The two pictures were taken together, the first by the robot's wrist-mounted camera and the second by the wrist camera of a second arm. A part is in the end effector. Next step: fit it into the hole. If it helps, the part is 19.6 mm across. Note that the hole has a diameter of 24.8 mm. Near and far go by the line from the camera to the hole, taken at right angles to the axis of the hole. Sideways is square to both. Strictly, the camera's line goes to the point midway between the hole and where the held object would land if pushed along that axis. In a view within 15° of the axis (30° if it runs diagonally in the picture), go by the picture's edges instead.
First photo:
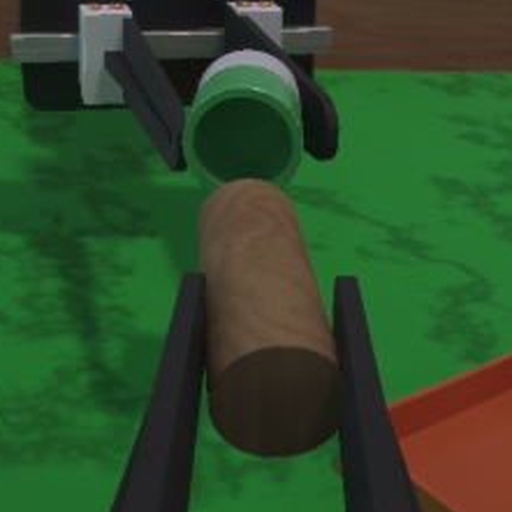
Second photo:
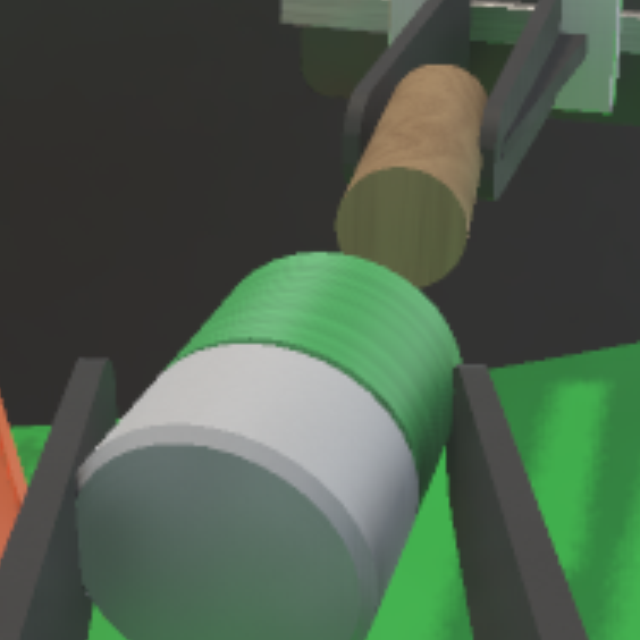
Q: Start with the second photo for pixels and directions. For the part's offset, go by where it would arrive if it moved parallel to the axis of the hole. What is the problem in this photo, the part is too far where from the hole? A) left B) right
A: A

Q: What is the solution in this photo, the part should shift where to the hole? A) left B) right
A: B

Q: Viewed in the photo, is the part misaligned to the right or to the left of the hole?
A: Left

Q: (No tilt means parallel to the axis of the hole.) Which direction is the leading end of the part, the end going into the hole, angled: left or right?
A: right

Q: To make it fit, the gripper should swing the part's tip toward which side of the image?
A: Left

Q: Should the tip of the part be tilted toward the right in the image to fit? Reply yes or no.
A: no

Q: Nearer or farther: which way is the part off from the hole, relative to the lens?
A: Farther

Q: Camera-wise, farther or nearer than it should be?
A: Farther

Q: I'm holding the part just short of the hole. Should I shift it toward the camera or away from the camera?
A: I should shift it toward the camera.

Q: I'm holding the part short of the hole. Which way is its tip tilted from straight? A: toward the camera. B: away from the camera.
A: A

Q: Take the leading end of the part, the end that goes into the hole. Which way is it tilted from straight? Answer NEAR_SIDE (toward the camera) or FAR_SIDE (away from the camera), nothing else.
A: NEAR_SIDE
